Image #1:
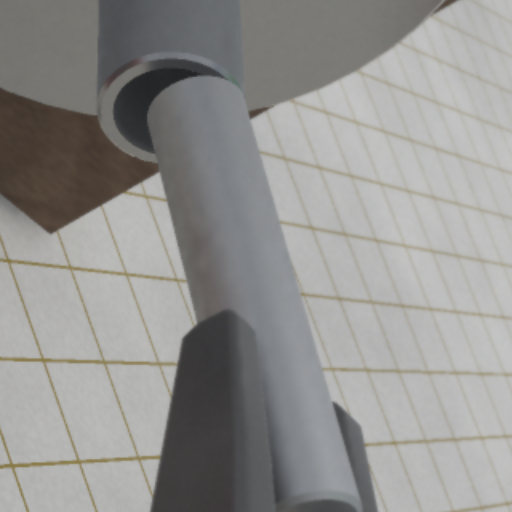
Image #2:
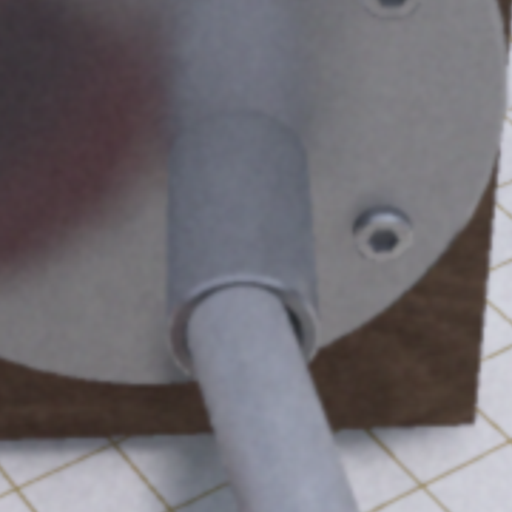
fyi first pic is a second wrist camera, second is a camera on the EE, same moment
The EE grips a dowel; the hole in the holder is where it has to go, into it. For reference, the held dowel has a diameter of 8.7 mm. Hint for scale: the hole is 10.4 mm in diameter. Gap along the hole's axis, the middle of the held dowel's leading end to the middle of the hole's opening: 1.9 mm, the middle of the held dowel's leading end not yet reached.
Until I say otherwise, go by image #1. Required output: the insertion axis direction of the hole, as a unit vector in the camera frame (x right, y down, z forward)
[-0.04, -0.79, 0.61]
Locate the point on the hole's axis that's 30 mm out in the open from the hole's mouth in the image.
(176, 374)
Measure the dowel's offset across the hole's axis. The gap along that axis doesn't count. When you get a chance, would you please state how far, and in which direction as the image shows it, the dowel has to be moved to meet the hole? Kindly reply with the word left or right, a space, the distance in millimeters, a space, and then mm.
left 2.1 mm
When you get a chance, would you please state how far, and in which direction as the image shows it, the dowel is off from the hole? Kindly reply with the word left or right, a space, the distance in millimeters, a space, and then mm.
right 2.1 mm
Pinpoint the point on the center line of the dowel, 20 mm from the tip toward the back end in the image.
(243, 288)
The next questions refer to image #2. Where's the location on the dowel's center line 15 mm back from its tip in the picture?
(273, 438)
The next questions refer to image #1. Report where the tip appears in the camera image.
(195, 107)
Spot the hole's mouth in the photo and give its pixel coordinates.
(171, 113)
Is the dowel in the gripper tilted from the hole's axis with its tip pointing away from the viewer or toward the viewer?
toward
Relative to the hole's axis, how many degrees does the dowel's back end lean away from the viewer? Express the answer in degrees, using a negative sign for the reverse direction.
5.5
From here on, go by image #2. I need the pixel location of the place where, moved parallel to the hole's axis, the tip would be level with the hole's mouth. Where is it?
(235, 311)
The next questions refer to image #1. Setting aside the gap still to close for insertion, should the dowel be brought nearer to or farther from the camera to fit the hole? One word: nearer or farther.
farther
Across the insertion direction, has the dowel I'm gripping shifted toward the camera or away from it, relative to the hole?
It has shifted toward the camera.
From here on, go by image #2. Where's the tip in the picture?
(236, 326)
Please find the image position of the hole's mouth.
(243, 337)
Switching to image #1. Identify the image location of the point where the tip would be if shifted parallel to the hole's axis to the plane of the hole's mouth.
(194, 93)
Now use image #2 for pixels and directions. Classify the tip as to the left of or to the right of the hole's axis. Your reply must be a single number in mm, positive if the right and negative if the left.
-0.6
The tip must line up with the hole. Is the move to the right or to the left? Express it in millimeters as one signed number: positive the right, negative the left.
0.6
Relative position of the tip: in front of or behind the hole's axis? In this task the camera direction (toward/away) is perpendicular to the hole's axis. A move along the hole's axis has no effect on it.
in front
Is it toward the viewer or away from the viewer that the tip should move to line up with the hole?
away
